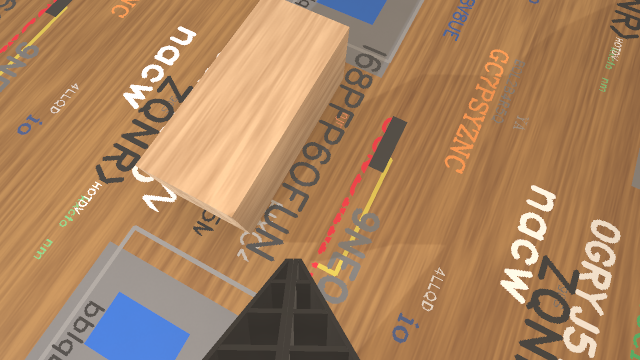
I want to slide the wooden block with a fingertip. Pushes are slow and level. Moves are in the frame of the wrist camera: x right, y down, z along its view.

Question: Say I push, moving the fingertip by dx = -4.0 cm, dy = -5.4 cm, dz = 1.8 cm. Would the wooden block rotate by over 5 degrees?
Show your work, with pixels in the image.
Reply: The push goes from (294, 272) to (216, 152).
In the image, it goes mostly up.
The center of mass is at (258, 113). Projected to the push's height, it's at (260, 120).
The push's line passes left of the center of mass.
Pushing up, left of the center of mass, turns it clockwise.
Answer: Yes.

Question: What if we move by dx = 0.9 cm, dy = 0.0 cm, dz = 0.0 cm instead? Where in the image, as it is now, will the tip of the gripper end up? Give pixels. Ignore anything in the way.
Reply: (314, 272)

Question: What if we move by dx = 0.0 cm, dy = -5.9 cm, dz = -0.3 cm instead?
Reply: (293, 136)

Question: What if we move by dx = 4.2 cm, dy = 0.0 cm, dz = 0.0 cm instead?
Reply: (388, 272)
